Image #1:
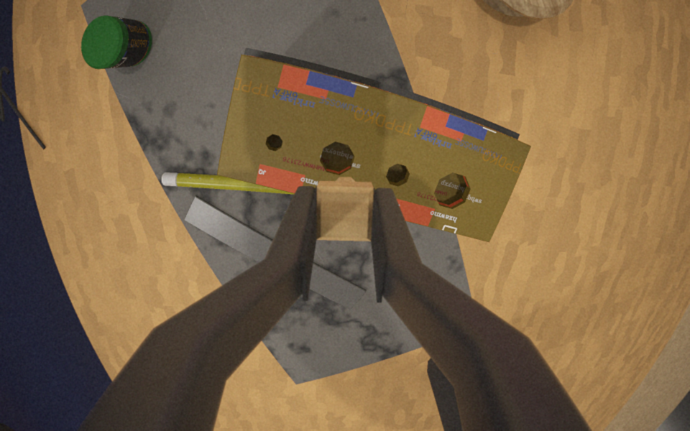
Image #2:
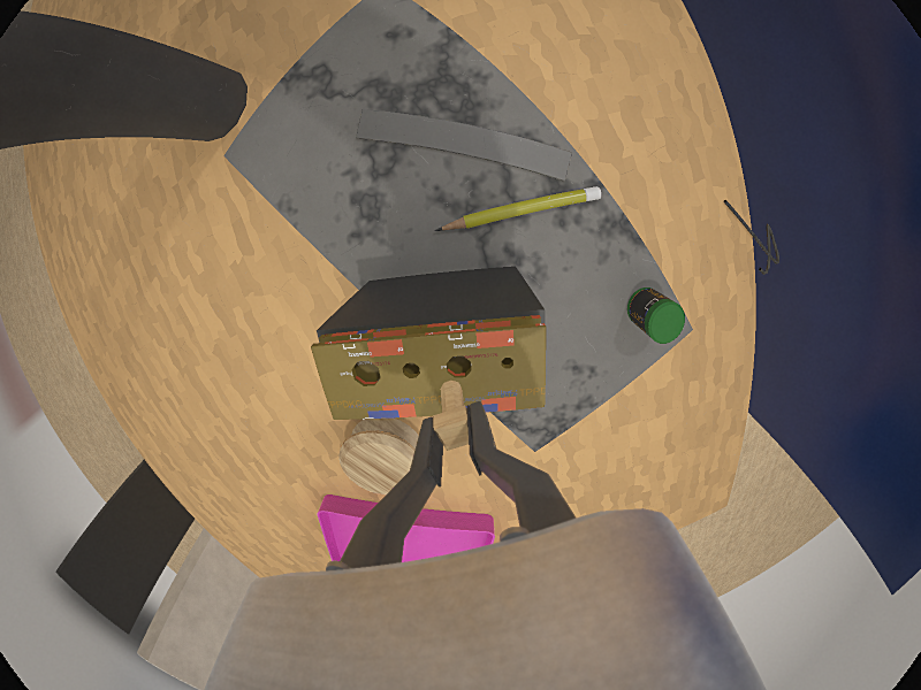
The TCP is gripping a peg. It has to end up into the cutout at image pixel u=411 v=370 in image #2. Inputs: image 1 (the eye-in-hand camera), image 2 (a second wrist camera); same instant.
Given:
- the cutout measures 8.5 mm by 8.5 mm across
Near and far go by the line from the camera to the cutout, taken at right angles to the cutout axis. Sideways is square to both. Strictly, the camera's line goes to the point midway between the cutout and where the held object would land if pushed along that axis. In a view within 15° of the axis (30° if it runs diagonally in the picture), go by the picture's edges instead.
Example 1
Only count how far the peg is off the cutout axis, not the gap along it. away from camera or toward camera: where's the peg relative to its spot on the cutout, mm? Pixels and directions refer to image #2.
toward camera, 9.1 mm
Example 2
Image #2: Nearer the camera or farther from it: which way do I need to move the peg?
Farther from it.
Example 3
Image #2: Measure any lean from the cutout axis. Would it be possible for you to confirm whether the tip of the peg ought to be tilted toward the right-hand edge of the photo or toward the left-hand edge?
It ought to be tilted toward the right-hand edge.
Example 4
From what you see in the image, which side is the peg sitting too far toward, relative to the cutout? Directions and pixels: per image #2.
The right
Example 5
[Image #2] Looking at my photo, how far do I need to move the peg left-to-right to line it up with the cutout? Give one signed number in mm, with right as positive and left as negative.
-19.2 mm
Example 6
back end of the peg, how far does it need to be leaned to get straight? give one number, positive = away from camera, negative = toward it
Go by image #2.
-5.6°
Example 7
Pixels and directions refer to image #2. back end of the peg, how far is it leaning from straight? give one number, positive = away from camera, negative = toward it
+5.6°
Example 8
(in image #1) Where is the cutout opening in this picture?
[397, 175]
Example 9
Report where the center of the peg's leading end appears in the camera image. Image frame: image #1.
[345, 190]
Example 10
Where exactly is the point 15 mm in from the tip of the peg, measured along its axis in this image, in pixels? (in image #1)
[344, 201]
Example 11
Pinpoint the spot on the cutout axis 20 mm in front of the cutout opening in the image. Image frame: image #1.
[410, 194]
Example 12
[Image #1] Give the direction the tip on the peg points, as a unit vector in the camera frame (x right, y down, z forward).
[0.01, -0.26, 0.96]
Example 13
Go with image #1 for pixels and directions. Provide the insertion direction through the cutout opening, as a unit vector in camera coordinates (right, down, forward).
[-0.05, -0.41, 0.91]
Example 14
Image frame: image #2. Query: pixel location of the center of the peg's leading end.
[451, 388]
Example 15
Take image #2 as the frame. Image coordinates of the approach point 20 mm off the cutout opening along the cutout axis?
[404, 392]
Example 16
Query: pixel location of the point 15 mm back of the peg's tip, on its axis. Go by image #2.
[453, 412]
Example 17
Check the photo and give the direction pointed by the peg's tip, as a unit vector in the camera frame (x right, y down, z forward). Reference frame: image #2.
[-0.09, -0.52, 0.85]
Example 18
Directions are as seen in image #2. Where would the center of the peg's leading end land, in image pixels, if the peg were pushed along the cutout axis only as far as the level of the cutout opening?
[453, 362]
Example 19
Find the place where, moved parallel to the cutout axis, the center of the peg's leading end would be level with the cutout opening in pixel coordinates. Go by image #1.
[341, 167]
